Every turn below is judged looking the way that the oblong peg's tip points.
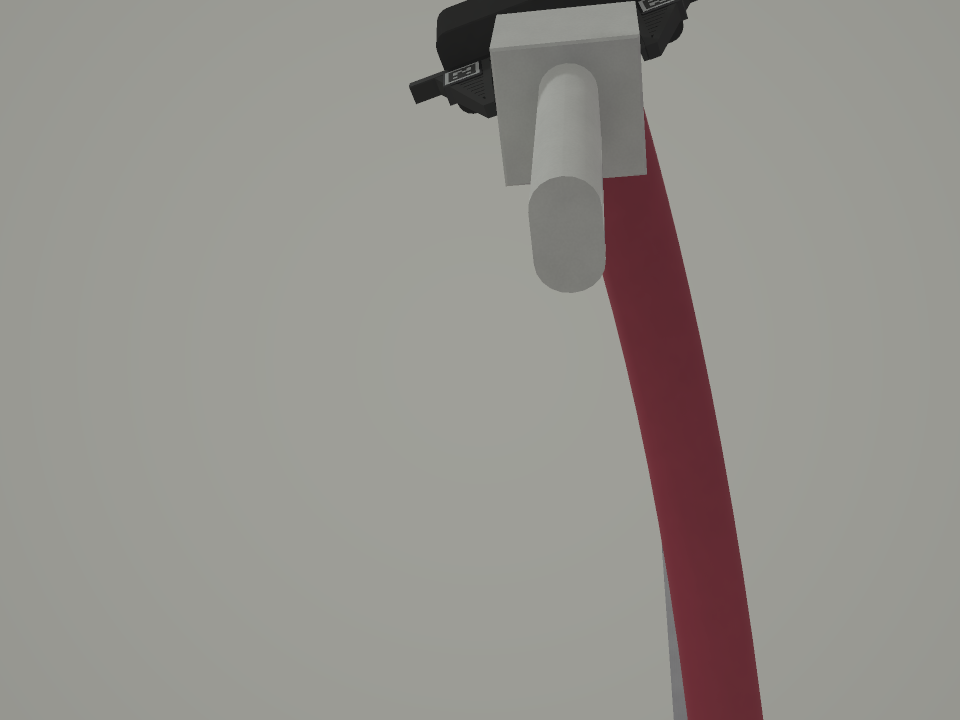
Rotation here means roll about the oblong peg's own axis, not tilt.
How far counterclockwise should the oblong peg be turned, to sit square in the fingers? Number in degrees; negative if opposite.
-13.5
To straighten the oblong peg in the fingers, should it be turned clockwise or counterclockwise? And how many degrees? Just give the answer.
13.5° clockwise
